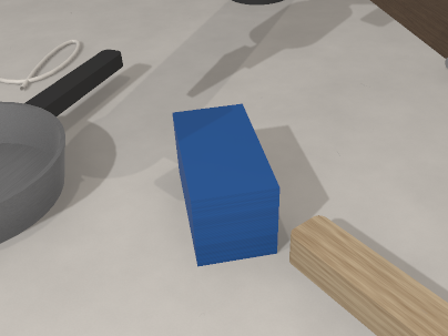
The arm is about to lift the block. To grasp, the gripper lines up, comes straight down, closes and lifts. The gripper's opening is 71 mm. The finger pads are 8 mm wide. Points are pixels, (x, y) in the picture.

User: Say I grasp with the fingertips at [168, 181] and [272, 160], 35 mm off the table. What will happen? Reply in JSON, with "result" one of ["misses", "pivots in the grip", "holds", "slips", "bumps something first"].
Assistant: {"result": "holds"}
